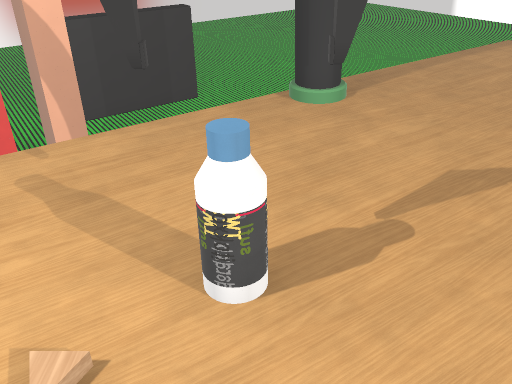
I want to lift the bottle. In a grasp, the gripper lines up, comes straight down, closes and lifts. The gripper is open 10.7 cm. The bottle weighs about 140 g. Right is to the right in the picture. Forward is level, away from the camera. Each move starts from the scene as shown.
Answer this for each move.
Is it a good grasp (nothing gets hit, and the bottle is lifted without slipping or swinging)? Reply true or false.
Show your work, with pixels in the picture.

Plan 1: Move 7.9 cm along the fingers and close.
Open fingertips: (162, 185) and (322, 181)
Their height above the table: 8.7 cm
Way in: clear.
The fingers overlap it by 4.0 cm from their tips.
Width at the pads: 4.8 cm
Once gripped, the pads press on it head-on.
Weight: about 140 g
Center of mass: (232, 221), 0.3 cm horizontally from the middle of where it's gripped
The pads can hold that.
Answer: true

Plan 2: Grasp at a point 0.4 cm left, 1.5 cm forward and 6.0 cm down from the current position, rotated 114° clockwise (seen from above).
Open fingertips: (198, 183) and (266, 121)
Their height above the table: 10.6 cm
Way in: clear.
The fingers overlap it by 2.1 cm from their tips.
Width at the pads: 3.2 cm
Once gripped, the pads press on it about 20° from head-on.
Weight: about 140 g
Center of mass: (232, 221), 0.0 cm horizontally from the middle of where it's gripped
The pads can hold that.
Answer: true

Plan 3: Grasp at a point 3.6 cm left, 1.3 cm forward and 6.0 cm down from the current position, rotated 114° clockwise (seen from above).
Open fingertips: (143, 186) and (224, 124)
Their height above the table: 10.5 cm
Way in: clear.
Between the pads: nothing. They close 1.1 cm to the side of it.
Answer: false
